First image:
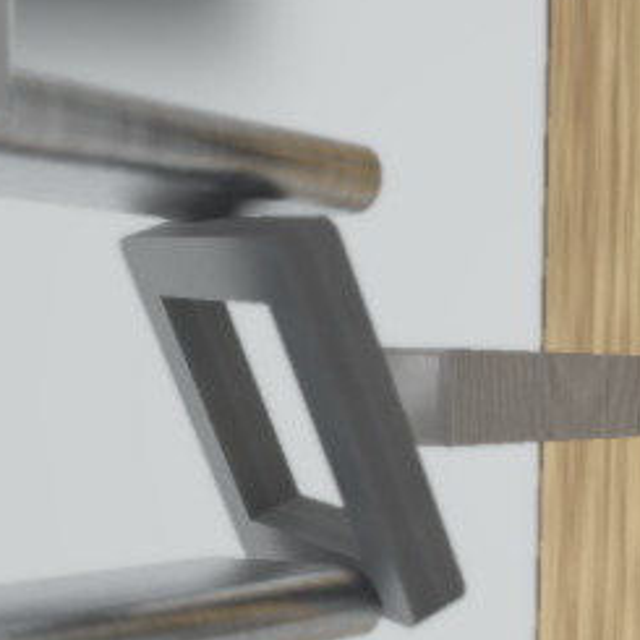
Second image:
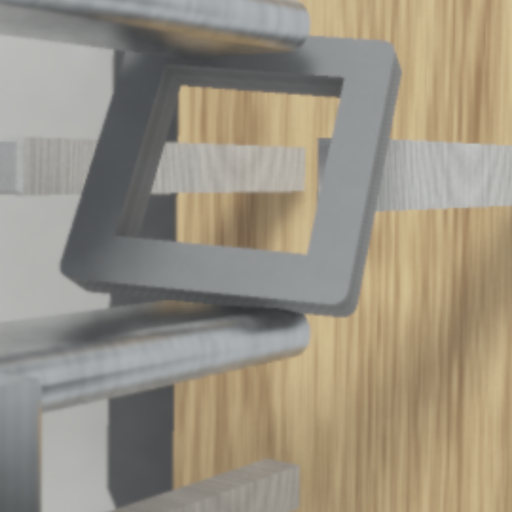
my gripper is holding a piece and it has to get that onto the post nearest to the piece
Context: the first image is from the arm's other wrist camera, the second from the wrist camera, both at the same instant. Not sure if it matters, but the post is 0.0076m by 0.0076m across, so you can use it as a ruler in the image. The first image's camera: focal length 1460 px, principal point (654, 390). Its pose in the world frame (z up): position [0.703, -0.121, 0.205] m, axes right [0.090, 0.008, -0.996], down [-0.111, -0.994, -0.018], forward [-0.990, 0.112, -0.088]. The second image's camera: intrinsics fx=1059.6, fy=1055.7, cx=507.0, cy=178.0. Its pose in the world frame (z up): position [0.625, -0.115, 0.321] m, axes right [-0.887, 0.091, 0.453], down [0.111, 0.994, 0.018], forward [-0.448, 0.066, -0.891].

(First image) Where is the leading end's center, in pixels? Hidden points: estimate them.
(313, 396)
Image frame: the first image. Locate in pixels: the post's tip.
(404, 396)
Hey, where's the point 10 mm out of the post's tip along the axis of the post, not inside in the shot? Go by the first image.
(315, 396)
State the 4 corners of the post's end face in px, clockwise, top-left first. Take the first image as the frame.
(373, 355), (438, 356), (436, 438), (372, 435)
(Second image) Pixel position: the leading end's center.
(246, 173)
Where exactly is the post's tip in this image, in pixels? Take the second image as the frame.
(341, 174)
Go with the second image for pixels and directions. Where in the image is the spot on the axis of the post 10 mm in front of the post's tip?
(276, 173)
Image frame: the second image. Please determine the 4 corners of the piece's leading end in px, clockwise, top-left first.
(151, 46), (404, 64), (355, 320), (77, 291)
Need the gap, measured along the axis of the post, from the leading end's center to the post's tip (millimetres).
12.2 mm
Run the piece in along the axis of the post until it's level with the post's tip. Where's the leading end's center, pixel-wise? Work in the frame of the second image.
(328, 174)
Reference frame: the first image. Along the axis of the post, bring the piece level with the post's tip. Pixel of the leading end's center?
(423, 396)
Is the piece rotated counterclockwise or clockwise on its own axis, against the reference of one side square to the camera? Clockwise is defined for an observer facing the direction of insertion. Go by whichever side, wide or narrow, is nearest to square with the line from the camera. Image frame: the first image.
clockwise
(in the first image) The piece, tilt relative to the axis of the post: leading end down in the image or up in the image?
up
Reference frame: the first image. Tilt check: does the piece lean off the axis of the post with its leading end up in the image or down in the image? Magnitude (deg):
up, 24°
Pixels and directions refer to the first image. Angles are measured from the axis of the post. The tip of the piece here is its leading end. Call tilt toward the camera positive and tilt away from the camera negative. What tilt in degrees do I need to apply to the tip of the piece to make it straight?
-24°
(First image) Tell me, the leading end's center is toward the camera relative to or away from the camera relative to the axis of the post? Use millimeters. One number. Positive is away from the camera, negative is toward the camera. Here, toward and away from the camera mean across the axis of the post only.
-1.8
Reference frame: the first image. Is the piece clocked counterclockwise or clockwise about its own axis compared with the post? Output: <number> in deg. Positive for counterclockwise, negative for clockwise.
1
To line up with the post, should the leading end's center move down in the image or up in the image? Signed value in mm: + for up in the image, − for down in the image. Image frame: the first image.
0.0
